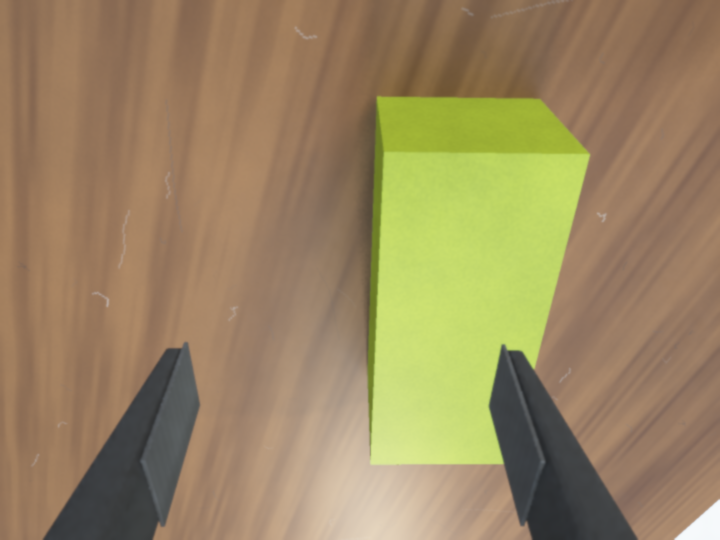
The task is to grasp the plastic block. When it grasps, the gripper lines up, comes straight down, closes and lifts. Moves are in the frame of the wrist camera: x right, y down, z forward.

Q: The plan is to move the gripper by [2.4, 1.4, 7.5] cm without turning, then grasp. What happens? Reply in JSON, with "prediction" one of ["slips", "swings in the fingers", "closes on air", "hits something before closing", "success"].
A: {"prediction": "success"}
